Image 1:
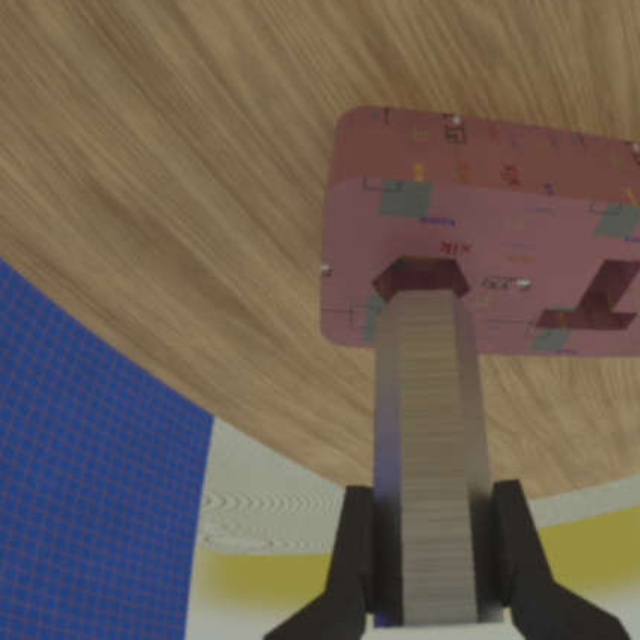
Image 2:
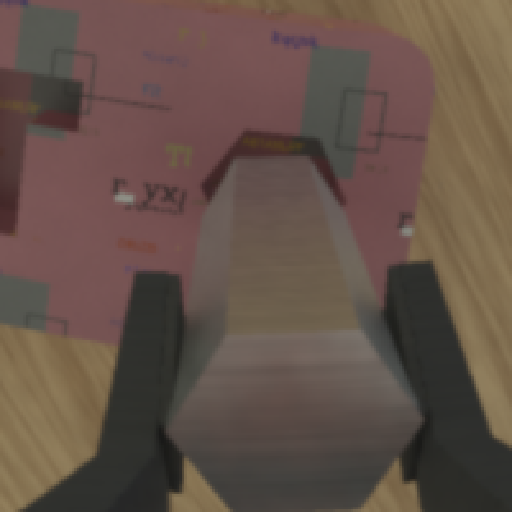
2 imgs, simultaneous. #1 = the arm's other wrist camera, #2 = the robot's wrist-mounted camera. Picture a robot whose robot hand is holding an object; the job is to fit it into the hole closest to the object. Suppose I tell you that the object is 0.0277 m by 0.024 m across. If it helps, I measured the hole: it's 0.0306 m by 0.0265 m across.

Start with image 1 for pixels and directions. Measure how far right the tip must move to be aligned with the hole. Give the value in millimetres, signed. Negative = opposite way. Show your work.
Tip at (424, 316), hole at (421, 286)
Gap along the axis ≈ 11.8 mm
Pushed straight in, it lands at (423, 284)
Its miss has a component of 1.6 px right
Scale that way ≈ 3.36 px/mm
Offset = 1.6 / 3.36 = 0.5 mm
=> -0.5
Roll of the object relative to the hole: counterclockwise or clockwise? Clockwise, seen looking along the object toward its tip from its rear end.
counterclockwise
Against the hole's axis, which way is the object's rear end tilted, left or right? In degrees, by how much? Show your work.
Tip at (424, 316)
50 mm back along its center line: (432, 488)
If it were straight, that would be at (432, 488)
The difference has a component of 0.0 px left
At about 4.32 px/mm, that's 0.0 / 4.32 = 0.0 mm
Its rear end leans asin(0.0 / 50) = 0° that way
=> 0 degrees
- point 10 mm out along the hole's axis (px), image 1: (422, 313)
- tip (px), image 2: (273, 215)
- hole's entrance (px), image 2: (273, 194)
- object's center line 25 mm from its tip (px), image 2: (277, 257)
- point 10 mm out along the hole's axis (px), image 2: (275, 208)
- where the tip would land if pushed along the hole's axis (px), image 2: (271, 199)
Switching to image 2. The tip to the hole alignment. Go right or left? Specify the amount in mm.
0.5 mm right
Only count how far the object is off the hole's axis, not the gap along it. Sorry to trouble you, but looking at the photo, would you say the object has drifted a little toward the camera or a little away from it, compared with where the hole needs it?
away
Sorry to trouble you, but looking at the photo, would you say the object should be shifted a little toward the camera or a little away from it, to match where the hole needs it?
toward
